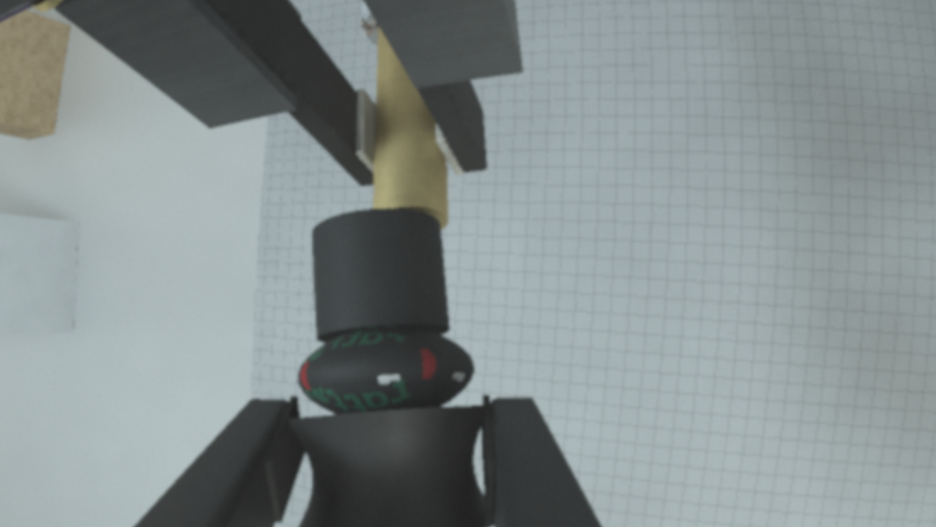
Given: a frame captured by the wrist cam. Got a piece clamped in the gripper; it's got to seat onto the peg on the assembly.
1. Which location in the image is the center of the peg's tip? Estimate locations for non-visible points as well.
(410, 221)

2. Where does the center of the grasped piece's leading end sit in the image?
(376, 229)

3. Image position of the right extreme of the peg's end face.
(448, 222)

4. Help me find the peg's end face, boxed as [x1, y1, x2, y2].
[373, 206, 448, 236]

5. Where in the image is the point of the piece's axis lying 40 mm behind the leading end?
(393, 471)

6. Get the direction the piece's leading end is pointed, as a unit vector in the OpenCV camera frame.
[-0.07, -0.98, 0.18]

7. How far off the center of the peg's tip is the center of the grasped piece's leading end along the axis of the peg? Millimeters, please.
1.4 mm

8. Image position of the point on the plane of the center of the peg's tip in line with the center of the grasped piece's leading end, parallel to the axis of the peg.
(376, 221)

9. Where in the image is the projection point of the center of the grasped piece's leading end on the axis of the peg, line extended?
(410, 229)

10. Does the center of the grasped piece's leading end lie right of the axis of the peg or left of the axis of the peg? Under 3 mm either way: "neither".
Left

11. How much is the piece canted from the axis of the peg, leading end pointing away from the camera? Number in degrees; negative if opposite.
-5
